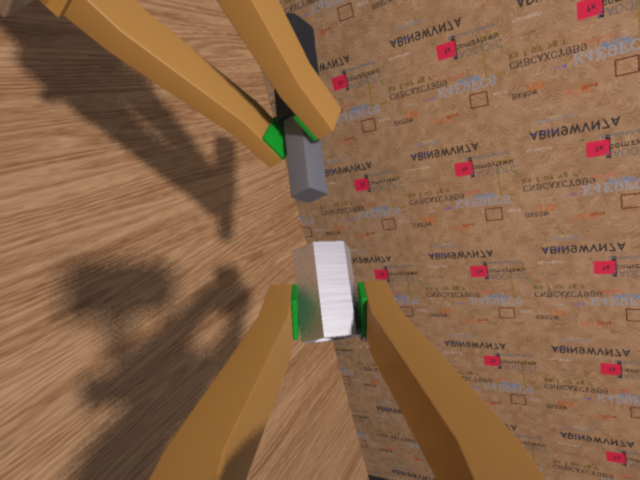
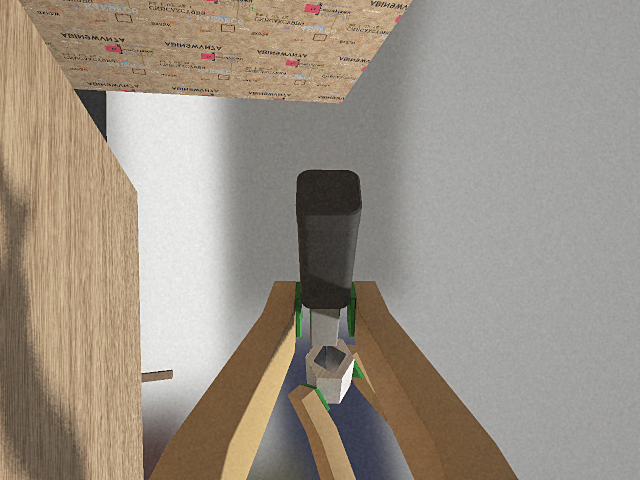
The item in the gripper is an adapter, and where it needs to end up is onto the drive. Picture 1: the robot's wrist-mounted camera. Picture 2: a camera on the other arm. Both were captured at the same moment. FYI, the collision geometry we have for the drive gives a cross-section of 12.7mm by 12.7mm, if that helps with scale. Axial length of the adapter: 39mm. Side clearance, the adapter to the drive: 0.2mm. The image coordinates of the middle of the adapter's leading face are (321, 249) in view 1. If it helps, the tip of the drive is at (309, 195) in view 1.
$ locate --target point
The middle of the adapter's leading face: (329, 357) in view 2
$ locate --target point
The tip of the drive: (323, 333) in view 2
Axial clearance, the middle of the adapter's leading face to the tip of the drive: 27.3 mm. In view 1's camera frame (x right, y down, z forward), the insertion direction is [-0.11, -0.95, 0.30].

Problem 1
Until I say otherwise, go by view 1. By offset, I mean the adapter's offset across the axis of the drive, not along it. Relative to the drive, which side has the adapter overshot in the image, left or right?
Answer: Right

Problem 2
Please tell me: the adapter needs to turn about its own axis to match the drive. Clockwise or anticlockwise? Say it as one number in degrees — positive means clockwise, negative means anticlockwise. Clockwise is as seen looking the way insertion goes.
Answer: 33

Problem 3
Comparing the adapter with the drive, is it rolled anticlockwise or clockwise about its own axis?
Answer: Anticlockwise

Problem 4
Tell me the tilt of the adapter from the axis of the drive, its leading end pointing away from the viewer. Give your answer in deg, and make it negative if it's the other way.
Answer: 0

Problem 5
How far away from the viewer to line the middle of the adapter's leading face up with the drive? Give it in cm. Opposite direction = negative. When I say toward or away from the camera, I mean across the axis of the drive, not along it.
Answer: 0.3
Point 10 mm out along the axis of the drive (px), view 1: (311, 215)
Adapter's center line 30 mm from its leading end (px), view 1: (329, 317)
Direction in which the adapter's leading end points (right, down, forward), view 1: [-0.12, -0.94, 0.31]
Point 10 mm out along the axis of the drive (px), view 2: (323, 342)
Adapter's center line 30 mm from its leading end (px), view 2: (328, 378)
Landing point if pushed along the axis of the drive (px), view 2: (331, 334)
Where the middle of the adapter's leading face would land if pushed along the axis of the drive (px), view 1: (314, 192)
